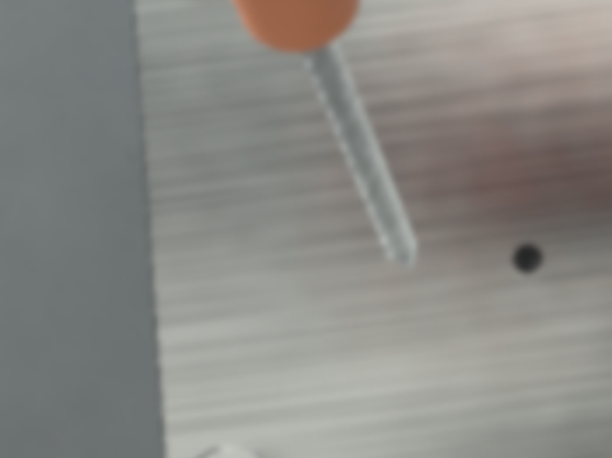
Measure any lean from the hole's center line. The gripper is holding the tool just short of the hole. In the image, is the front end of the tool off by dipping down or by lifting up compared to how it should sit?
down
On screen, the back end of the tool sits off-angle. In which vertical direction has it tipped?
Up
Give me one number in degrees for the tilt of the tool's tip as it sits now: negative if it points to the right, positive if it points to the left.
+4°
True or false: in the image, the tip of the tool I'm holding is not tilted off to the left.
False
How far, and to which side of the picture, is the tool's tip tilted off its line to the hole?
4° to the left
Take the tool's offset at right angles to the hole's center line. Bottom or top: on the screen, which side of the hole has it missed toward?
bottom
